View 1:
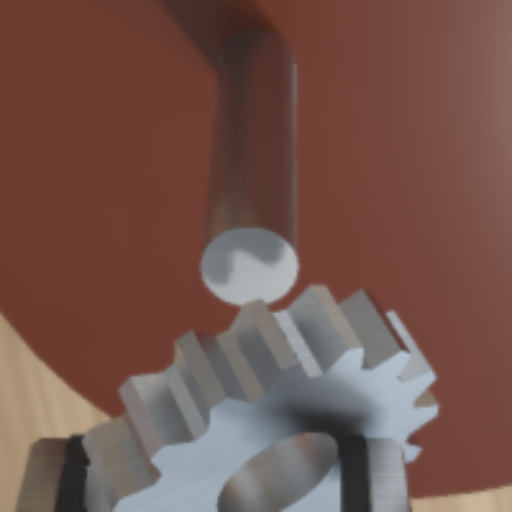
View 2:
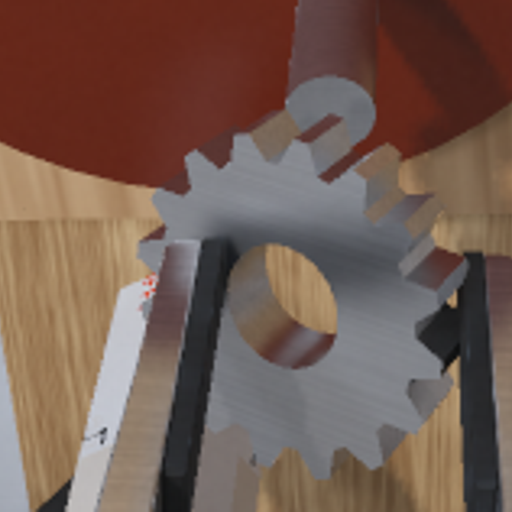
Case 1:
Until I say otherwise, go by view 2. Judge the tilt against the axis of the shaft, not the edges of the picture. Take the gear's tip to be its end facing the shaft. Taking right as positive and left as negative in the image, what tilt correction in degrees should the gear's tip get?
-27°
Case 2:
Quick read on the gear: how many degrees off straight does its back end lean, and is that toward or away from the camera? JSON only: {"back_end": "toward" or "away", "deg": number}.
{"back_end": "toward", "deg": 15}
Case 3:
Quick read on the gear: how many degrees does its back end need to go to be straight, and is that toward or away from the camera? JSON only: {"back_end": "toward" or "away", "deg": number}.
{"back_end": "away", "deg": 15}
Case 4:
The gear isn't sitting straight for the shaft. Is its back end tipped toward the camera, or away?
Toward
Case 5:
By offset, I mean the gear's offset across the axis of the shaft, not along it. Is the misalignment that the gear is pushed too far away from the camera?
Yes
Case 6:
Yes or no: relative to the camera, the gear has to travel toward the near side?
Yes
